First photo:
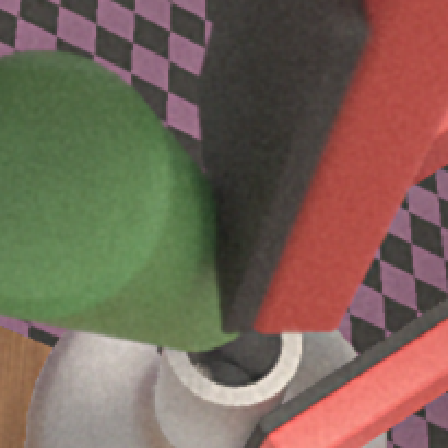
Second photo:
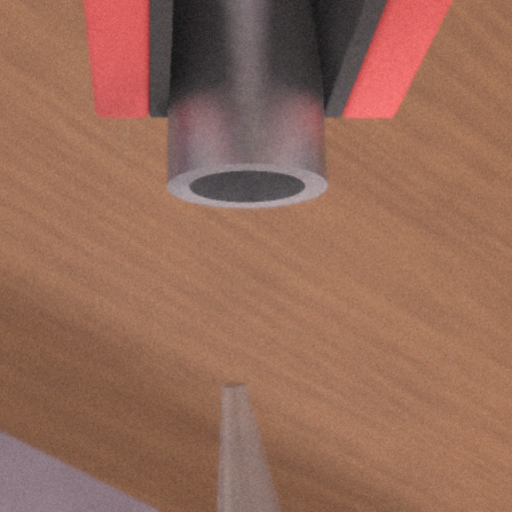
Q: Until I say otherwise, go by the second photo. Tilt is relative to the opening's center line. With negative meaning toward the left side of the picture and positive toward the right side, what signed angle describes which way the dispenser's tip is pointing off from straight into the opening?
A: -6°
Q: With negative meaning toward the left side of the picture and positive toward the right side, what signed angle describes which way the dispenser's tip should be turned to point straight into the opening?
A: +6°
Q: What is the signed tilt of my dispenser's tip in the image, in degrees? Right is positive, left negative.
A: -6°
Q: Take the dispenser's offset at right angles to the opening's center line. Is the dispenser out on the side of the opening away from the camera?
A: Yes
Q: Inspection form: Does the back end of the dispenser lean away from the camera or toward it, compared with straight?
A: The back end leans 18° away from the camera.
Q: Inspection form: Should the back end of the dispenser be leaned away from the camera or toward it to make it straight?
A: The back end should be leaned 18° toward the camera.
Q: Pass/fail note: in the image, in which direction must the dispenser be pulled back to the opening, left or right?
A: Right
